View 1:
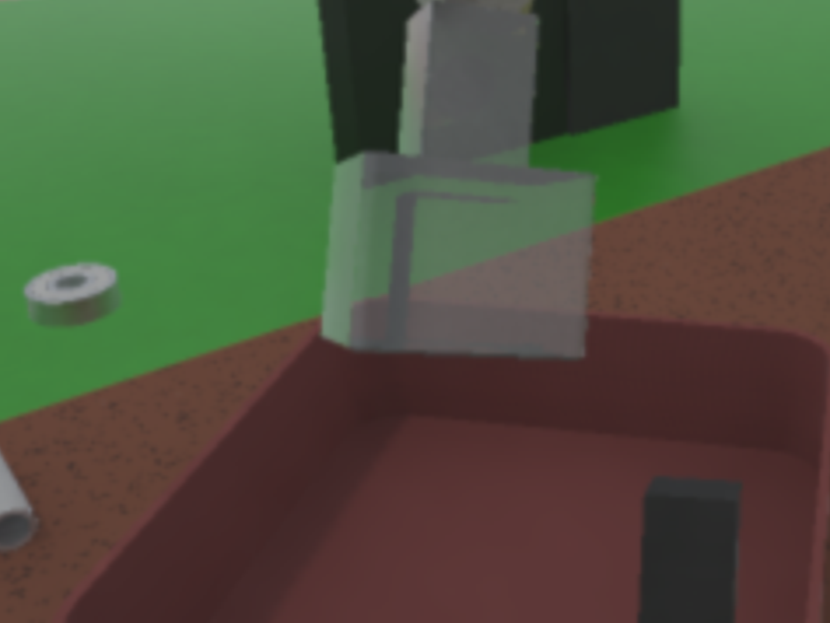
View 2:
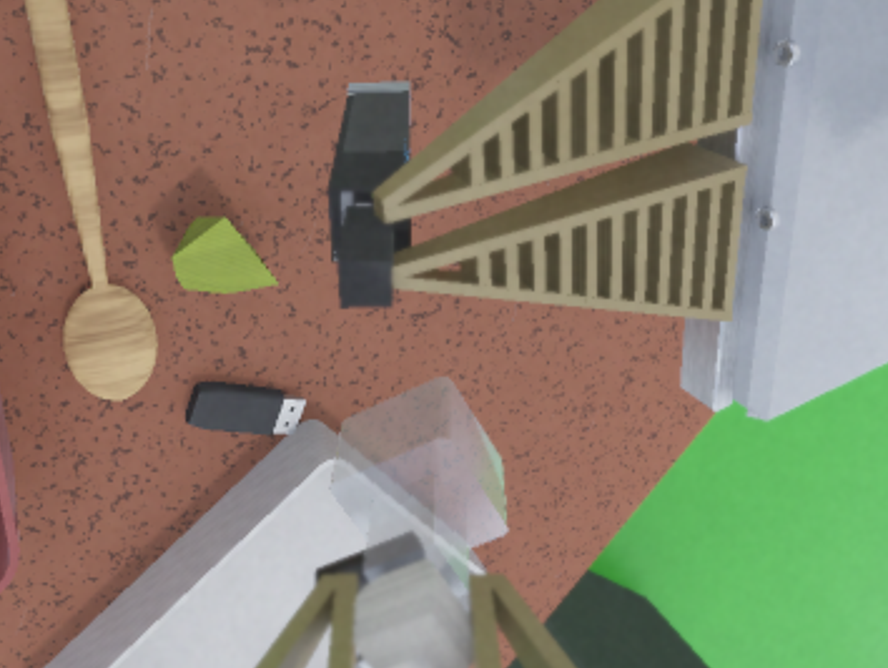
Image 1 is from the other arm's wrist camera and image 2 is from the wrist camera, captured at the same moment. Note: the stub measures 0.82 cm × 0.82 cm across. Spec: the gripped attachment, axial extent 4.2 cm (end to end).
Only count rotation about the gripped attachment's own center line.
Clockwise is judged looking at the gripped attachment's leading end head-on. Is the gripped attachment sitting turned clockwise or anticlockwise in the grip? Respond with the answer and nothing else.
Clockwise

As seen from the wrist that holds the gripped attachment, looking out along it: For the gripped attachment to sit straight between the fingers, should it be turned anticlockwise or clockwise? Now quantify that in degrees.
Clockwise, 29 degrees

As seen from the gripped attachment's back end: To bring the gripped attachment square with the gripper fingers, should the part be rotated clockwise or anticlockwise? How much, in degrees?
Clockwise, 29 degrees
